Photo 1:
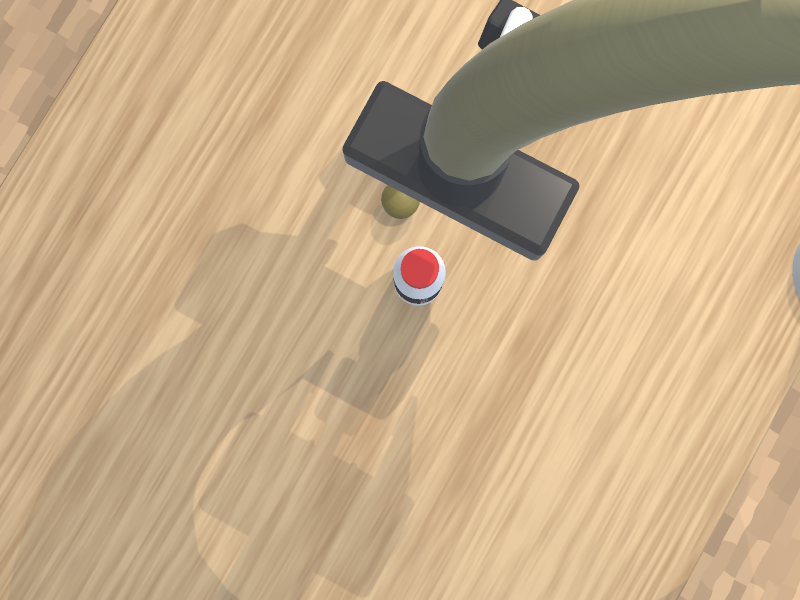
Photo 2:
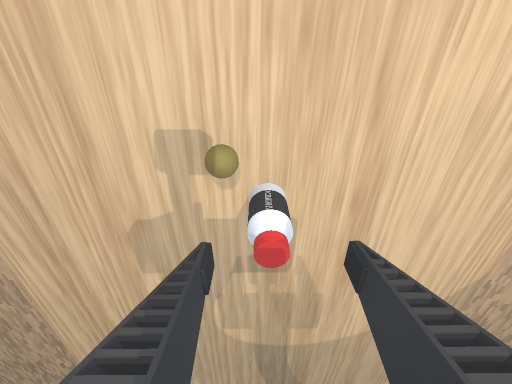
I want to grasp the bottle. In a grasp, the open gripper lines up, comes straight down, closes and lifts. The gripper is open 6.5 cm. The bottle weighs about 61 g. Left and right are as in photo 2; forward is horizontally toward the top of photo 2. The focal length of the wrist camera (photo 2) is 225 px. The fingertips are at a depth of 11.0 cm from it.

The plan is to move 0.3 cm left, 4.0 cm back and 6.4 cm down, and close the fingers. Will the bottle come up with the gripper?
Yes

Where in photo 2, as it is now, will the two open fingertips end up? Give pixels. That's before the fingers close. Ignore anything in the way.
(227, 233) and (306, 232)
